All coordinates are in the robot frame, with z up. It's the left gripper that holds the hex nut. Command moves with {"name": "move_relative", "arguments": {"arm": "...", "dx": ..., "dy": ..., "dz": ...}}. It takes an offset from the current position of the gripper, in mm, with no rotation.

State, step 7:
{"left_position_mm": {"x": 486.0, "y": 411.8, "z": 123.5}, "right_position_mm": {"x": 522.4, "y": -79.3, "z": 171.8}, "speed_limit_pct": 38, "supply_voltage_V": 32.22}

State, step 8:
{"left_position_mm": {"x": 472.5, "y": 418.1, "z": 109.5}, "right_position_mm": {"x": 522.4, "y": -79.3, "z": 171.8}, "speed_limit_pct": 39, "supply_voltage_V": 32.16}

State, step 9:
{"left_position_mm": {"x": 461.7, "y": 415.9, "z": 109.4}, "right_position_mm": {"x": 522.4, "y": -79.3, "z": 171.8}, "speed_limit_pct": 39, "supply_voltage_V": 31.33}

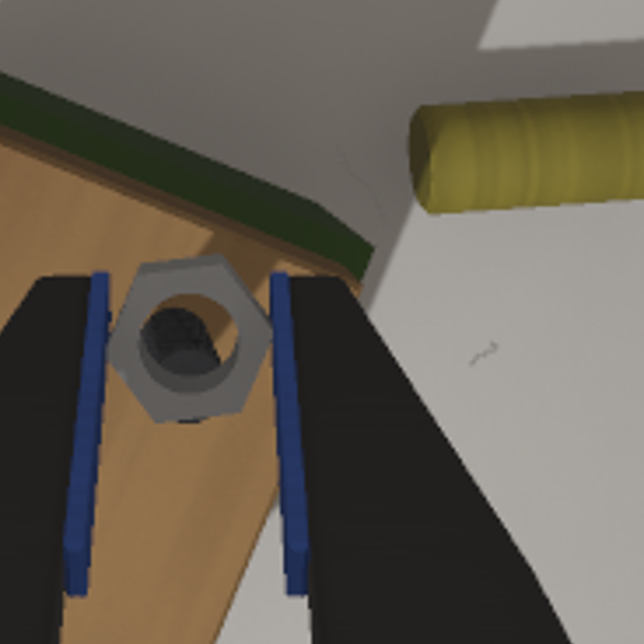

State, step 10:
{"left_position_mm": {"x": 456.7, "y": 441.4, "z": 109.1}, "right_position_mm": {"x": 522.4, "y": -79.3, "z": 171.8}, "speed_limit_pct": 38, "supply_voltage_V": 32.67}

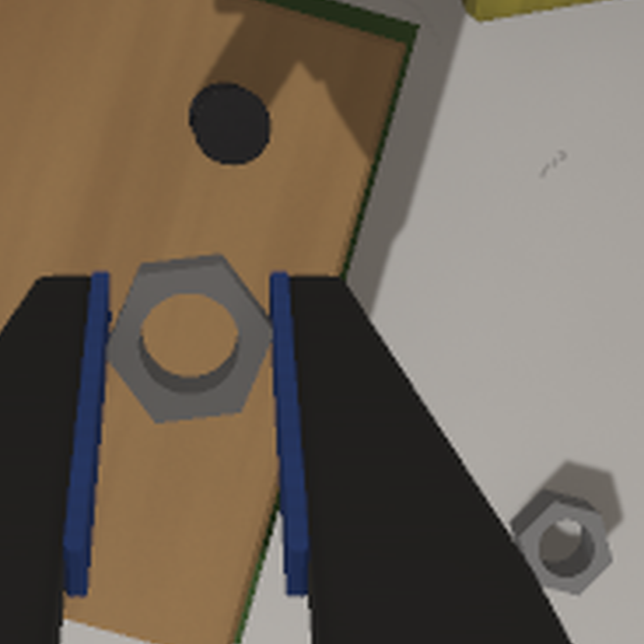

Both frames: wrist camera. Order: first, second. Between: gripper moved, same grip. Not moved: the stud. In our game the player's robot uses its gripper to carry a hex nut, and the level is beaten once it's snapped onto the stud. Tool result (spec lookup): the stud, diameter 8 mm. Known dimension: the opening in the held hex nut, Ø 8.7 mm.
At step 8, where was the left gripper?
{"x": 472.5, "y": 418.1, "z": 109.5}
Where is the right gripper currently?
{"x": 522.4, "y": -79.3, "z": 171.8}
